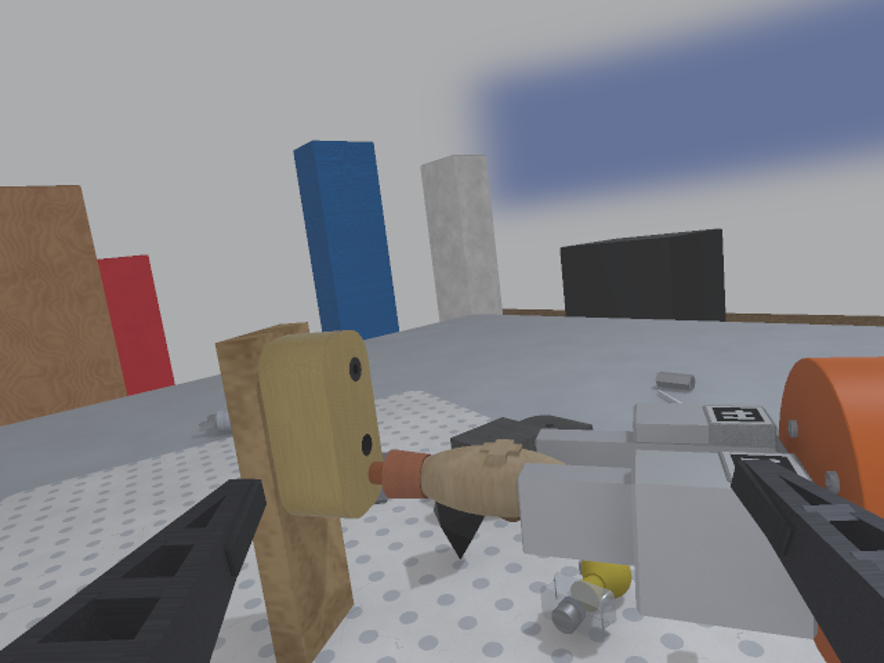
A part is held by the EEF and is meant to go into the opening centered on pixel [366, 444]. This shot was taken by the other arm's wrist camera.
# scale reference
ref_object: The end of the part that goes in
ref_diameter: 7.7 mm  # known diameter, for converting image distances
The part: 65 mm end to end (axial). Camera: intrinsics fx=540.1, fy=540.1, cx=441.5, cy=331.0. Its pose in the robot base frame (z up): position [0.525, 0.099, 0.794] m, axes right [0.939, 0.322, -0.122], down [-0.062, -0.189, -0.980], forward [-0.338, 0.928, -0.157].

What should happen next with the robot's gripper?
Shift the part 0.0096 m toward the top of the picture and 0.0172 m further from the camera. Then slide it straight in.
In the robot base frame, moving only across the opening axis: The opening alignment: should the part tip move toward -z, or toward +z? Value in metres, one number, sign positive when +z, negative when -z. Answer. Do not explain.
0.0019
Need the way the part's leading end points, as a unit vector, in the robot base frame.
[-1.00, 0.02, 0.03]
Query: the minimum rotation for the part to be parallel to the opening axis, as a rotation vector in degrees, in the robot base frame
[0, -1, 1]
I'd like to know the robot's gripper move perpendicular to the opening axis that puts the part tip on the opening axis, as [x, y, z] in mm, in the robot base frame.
[0.0, 19.6, 1.9]
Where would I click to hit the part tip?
(373, 472)
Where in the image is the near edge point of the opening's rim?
(361, 444)
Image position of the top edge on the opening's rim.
(367, 433)
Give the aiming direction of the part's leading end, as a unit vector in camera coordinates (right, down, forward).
[-0.94, 0.03, 0.35]
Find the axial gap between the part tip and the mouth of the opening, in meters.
0.0120
